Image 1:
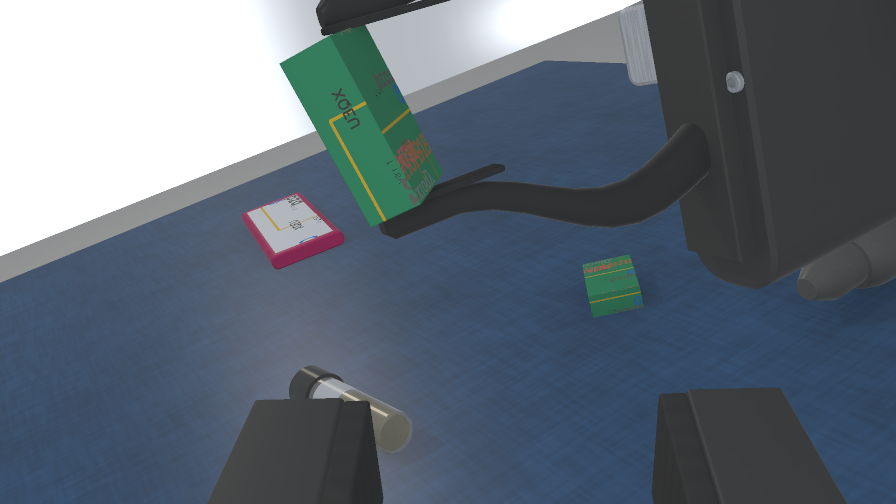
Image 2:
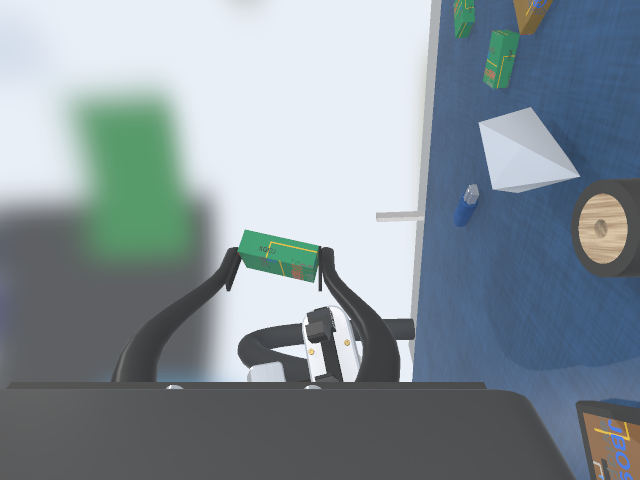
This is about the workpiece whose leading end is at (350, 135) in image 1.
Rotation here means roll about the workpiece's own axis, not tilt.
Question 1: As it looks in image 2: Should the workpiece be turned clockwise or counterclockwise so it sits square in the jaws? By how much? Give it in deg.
Counterclockwise, 13.3°
